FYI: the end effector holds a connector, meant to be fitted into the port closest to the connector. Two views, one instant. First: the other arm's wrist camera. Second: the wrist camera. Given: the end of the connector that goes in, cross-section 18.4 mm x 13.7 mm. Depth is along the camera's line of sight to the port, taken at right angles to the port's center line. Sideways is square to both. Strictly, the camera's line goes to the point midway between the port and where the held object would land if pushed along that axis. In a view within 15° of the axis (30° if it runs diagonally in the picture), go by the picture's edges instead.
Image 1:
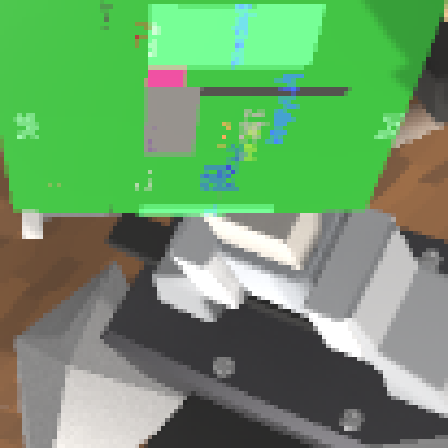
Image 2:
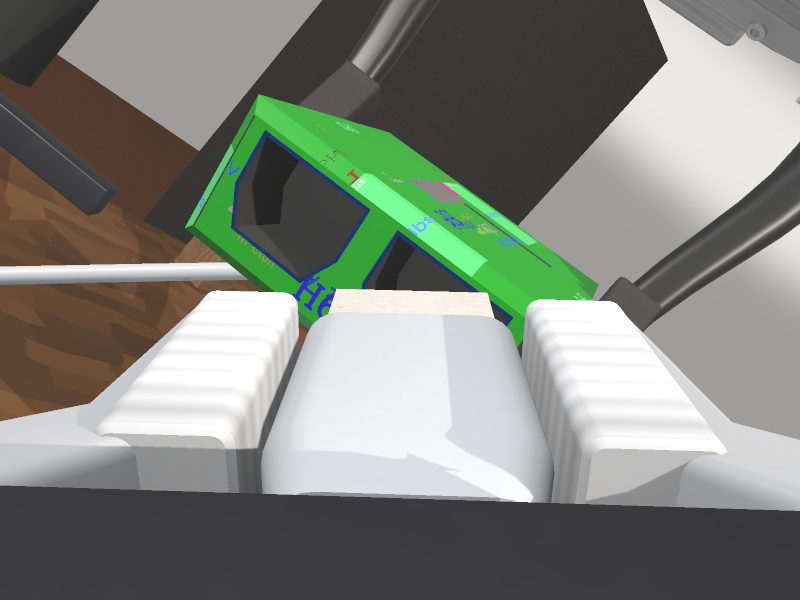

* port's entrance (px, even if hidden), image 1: (253, 163)
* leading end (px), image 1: (258, 194)
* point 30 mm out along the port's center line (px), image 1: (236, 238)
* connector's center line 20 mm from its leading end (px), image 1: (284, 236)
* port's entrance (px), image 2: (423, 316)
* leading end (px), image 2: (410, 340)
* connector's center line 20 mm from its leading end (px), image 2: (408, 423)
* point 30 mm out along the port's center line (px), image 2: (338, 361)
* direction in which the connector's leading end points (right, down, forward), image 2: [0.03, -0.35, 0.94]
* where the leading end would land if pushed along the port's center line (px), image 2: (435, 325)
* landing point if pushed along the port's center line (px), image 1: (266, 163)
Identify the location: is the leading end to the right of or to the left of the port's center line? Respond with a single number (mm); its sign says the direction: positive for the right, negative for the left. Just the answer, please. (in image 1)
2.1
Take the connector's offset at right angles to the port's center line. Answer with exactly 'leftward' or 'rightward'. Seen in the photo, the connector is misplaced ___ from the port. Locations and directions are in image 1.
rightward
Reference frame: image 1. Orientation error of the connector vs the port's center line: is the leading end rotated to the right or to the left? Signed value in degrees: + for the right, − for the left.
-20.3
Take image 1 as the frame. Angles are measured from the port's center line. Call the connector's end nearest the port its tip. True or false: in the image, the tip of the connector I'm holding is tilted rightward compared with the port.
False
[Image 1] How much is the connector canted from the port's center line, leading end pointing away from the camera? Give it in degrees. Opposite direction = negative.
-6.5
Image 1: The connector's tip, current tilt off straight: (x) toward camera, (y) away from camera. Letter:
x
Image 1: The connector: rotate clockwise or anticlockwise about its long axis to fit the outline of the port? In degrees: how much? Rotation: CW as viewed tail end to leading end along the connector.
31.7 deg clockwise
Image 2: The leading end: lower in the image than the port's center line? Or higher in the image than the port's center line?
lower
